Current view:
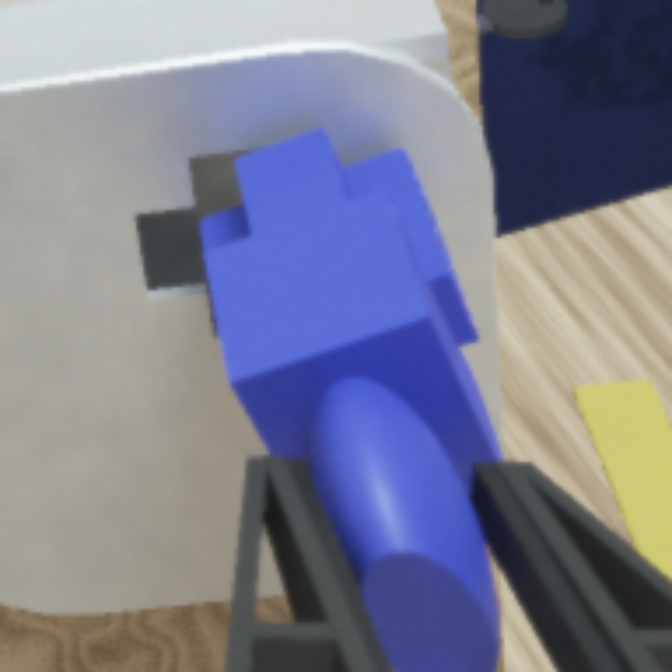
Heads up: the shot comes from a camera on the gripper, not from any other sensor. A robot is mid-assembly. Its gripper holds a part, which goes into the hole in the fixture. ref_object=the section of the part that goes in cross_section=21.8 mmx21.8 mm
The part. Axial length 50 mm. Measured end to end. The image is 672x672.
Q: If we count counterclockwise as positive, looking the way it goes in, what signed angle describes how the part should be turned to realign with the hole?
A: -15.8°
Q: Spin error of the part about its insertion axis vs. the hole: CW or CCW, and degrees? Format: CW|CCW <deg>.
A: CCW 15.8
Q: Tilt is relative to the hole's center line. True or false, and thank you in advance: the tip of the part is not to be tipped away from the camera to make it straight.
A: False
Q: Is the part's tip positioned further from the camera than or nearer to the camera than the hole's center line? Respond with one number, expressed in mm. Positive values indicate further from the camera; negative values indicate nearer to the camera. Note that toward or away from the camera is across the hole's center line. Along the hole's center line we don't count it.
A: -2.9
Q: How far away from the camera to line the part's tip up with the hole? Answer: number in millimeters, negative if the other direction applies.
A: 2.9
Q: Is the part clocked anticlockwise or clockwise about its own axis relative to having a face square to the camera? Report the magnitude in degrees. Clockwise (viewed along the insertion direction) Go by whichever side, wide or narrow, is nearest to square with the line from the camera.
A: Anticlockwise, 8.1°
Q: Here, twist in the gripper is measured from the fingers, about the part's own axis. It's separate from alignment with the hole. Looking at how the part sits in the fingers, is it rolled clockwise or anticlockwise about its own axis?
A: Anticlockwise
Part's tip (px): (315, 213)
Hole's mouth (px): (256, 243)
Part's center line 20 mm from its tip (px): (354, 355)
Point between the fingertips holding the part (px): (386, 484)
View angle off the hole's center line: 38.8°
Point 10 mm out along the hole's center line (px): (270, 306)
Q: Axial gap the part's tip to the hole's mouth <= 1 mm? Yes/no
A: Yes
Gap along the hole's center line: 0.9 mm
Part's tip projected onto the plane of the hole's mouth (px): (313, 208)
